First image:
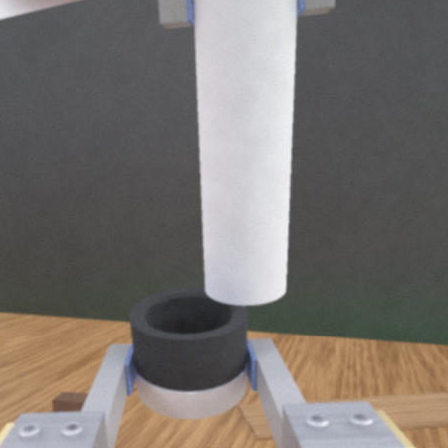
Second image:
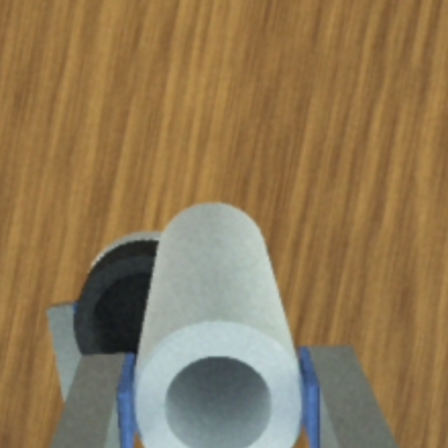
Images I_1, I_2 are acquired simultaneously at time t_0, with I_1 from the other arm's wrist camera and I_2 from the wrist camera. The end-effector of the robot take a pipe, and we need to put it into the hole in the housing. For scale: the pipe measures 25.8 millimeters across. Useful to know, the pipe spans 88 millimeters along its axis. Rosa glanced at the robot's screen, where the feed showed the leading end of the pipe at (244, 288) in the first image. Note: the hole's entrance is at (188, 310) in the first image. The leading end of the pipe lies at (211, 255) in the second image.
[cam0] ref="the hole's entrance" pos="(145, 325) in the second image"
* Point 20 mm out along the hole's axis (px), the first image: (185, 247)
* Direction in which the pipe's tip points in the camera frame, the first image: [0.07, 0.91, 0.41]
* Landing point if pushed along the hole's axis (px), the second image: (211, 255)
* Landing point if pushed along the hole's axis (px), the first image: (244, 288)
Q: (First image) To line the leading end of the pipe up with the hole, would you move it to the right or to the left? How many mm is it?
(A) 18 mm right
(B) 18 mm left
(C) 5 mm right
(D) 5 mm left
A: B
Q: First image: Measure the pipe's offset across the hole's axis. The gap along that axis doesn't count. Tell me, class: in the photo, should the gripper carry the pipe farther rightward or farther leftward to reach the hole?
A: It should carry it farther leftward.
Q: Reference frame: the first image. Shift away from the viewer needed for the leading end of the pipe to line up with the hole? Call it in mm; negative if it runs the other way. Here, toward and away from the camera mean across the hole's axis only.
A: -16
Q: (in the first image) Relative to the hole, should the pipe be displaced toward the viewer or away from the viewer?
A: Toward the viewer
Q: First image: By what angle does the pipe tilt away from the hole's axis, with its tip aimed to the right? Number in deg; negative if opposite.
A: 1
